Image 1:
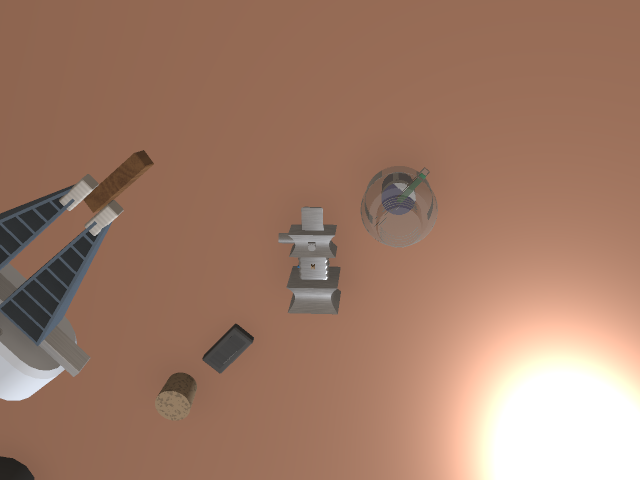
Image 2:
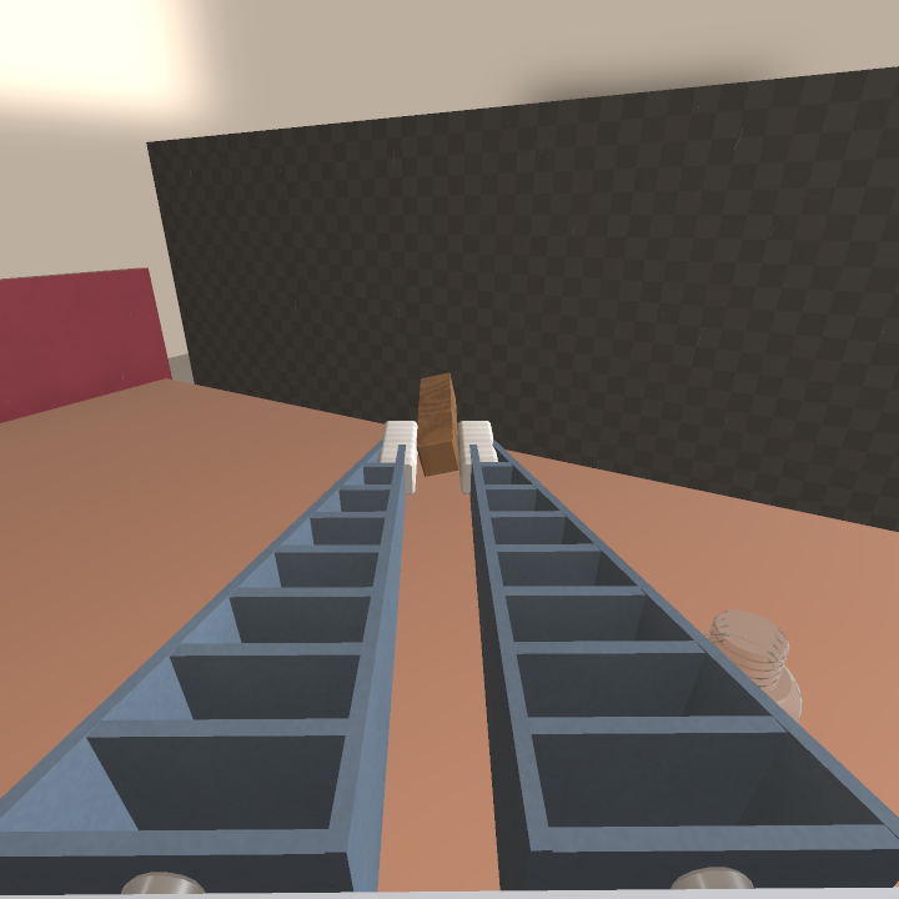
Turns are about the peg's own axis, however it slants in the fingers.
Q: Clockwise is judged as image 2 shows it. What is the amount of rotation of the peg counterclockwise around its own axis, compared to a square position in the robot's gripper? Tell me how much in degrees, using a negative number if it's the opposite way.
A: 12.6
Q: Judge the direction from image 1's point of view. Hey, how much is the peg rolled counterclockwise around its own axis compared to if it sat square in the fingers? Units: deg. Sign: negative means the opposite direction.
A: -12.6
